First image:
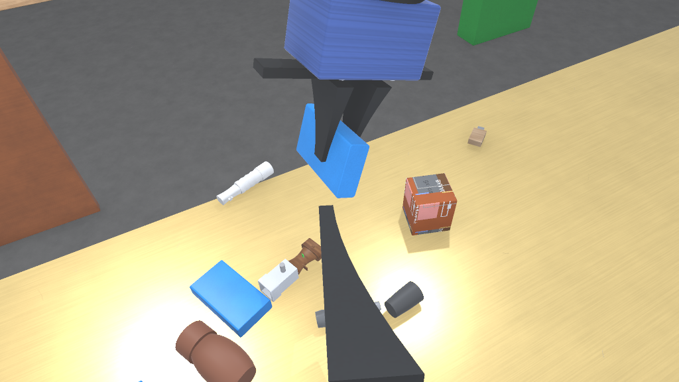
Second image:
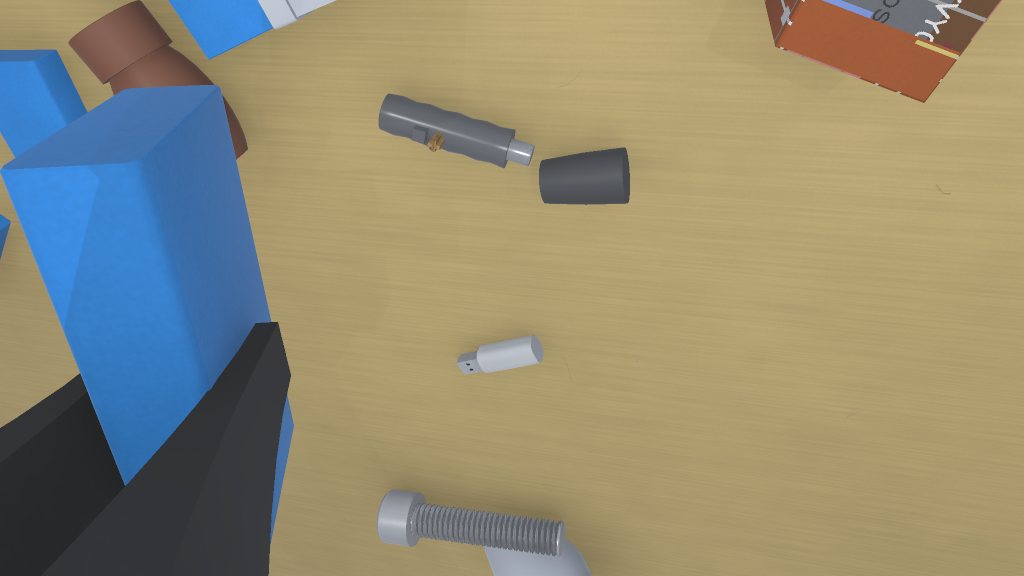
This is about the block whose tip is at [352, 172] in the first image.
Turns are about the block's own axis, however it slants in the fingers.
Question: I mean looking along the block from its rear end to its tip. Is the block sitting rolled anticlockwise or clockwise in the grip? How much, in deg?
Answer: 5° anticlockwise
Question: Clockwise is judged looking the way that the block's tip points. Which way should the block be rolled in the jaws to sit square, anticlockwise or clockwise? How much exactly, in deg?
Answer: 5° clockwise
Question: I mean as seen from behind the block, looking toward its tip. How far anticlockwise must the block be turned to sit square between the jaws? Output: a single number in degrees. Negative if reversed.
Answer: -5
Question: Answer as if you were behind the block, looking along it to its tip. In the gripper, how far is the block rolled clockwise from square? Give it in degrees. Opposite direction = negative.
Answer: -5
